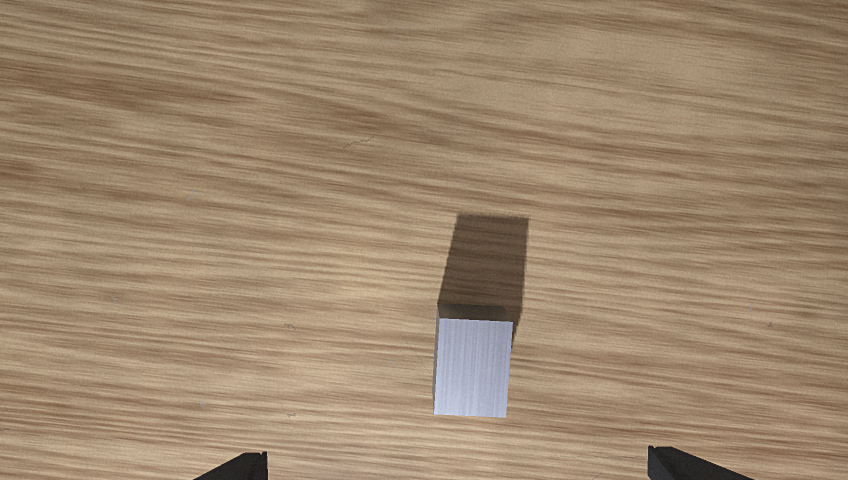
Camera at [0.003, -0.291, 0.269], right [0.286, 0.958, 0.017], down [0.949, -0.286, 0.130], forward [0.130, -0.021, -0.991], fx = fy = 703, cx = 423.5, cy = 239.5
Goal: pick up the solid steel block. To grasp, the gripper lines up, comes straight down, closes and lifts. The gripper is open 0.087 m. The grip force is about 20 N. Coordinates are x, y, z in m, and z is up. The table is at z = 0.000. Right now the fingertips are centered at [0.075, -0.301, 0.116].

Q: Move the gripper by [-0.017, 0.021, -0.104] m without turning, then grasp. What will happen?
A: The fingers miss it, and close on air.

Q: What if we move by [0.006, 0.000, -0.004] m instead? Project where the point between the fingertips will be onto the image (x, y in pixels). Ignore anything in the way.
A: [464, 479]

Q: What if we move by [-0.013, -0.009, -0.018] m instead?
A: [404, 393]

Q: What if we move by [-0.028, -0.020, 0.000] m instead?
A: [339, 374]

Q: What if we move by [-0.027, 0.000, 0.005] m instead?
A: [425, 361]

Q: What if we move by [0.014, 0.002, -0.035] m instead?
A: [469, 450]

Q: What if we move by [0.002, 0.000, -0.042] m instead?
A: [450, 404]

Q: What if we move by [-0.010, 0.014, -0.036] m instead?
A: [489, 359]
